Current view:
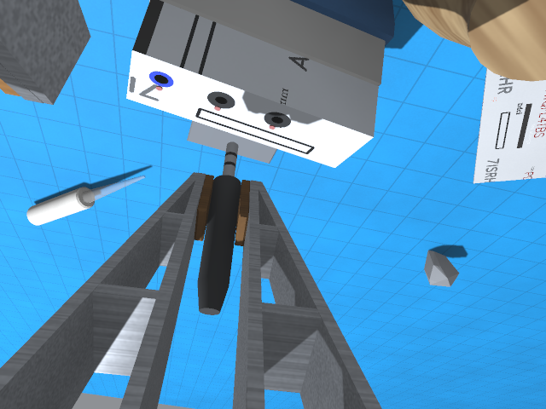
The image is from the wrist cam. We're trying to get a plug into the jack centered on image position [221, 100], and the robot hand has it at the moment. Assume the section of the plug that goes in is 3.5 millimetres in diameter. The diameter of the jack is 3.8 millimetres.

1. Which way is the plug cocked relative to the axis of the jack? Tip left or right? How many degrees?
4 degrees left

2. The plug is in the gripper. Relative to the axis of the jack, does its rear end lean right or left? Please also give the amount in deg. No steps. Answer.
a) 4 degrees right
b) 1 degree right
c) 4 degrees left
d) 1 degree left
a

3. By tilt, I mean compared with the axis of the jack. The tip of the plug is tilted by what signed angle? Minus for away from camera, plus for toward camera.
-10°

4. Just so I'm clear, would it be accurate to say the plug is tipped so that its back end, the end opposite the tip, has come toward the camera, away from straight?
Yes

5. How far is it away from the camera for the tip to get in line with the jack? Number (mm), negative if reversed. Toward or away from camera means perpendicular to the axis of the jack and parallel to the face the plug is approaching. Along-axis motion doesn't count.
-2.0

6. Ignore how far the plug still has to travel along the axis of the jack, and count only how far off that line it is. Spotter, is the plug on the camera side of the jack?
No
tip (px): (232, 144)
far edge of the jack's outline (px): (220, 103)
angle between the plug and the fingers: 31 degrees
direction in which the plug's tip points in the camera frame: [0.07, -0.84, 0.53]
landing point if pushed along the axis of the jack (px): (241, 109)
